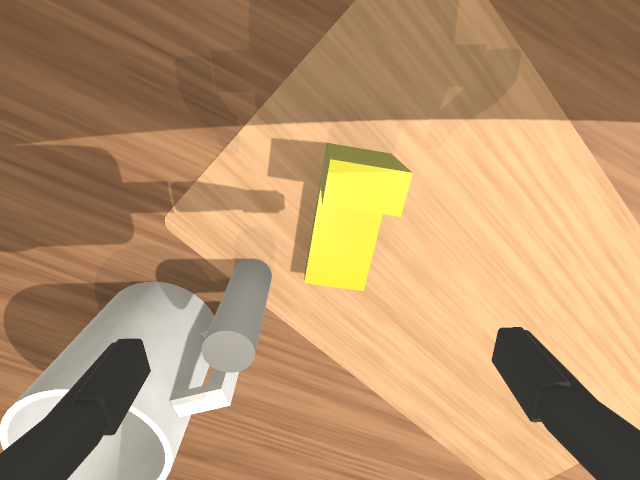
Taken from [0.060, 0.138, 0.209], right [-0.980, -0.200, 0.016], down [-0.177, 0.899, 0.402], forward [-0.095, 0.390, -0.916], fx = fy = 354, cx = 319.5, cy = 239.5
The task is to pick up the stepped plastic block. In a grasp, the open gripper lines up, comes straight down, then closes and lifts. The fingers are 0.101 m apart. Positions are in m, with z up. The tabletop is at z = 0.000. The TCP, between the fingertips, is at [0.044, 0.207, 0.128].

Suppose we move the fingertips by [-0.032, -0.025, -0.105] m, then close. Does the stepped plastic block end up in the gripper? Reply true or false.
true
